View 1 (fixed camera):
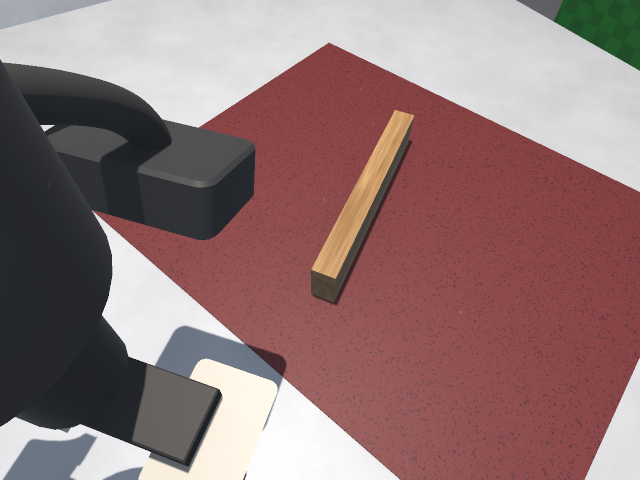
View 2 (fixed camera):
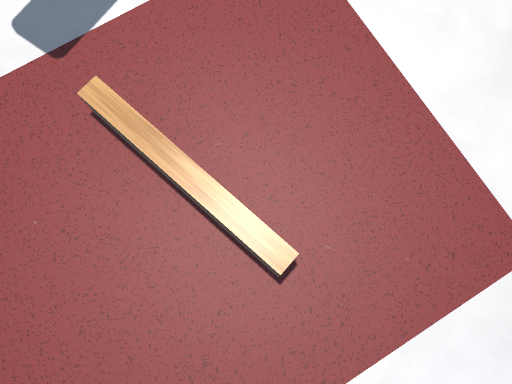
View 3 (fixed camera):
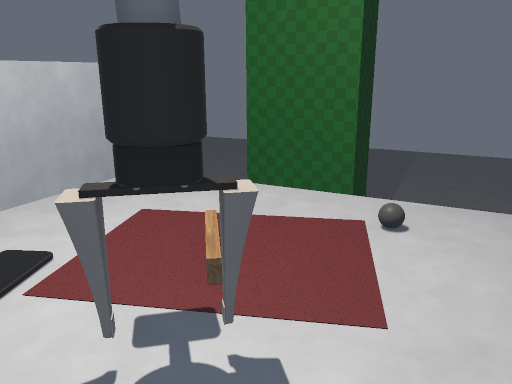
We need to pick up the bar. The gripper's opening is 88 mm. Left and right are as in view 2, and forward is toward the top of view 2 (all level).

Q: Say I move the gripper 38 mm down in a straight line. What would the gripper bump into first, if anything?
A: The table
